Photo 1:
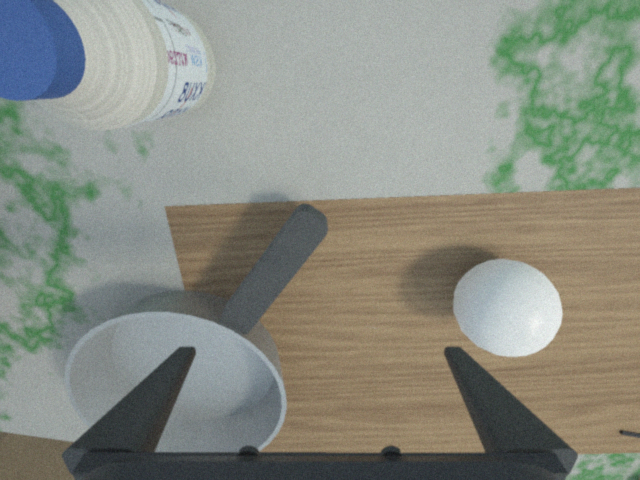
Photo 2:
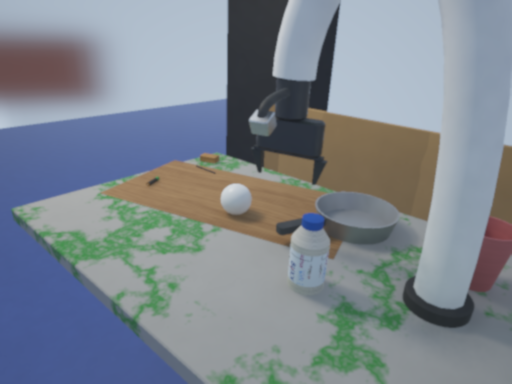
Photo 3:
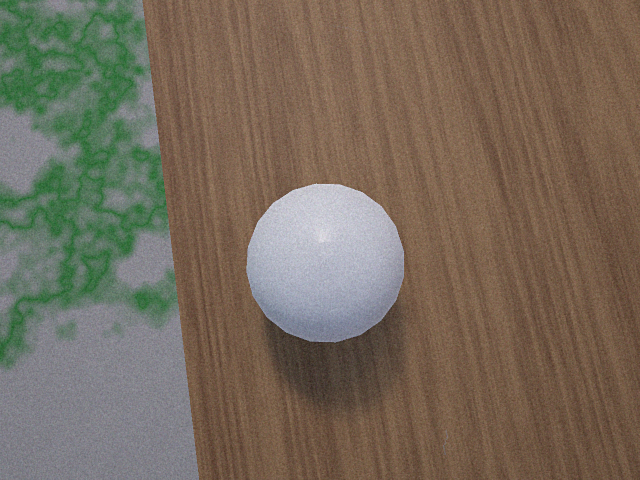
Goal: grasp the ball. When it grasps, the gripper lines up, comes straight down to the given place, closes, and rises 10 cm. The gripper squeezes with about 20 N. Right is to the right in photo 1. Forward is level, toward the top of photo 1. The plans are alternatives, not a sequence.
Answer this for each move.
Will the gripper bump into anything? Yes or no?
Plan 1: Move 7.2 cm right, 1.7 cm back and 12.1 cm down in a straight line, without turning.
Yes
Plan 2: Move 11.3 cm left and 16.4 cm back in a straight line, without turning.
No
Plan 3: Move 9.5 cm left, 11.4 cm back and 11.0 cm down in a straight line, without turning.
Yes
